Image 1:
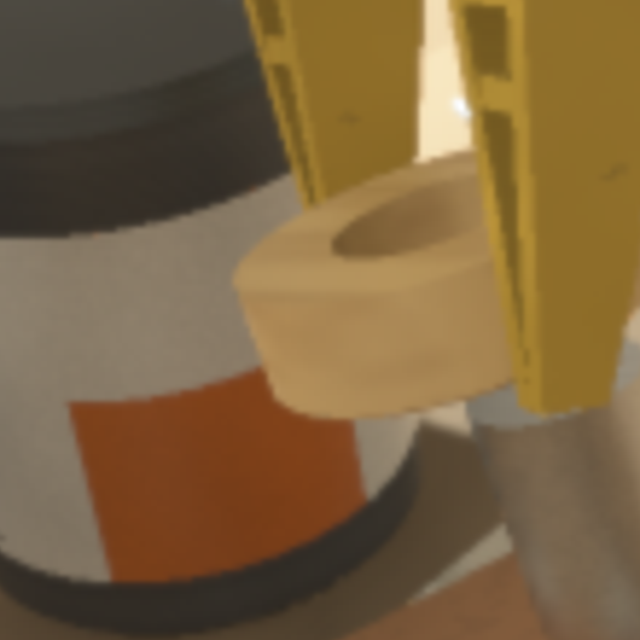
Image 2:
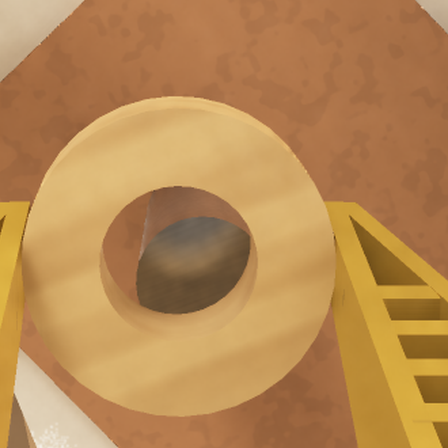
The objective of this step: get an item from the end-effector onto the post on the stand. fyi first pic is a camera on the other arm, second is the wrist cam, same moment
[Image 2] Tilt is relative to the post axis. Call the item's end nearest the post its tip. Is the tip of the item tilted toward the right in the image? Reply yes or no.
no
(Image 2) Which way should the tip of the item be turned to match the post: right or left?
Right
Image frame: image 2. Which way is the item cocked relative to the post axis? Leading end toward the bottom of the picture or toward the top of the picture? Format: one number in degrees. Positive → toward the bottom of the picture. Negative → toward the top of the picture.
-1
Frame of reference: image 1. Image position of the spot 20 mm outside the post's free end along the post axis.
(463, 94)
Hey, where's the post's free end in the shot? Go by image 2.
(202, 282)
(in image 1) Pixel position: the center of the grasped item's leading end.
(467, 325)
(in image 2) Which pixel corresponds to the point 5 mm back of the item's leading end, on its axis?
(177, 256)
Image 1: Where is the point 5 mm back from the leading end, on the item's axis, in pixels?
(442, 251)
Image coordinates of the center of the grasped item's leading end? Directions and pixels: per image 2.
(176, 241)
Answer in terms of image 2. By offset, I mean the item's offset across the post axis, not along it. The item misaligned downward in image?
No
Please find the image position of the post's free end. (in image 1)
(554, 379)
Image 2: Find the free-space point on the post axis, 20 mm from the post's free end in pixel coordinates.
(204, 350)
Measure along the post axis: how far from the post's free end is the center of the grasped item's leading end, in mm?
7.1 mm
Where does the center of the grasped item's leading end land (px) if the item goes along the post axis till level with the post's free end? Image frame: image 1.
(500, 424)
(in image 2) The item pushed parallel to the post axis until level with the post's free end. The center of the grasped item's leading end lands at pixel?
(177, 224)
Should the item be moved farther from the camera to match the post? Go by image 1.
Yes
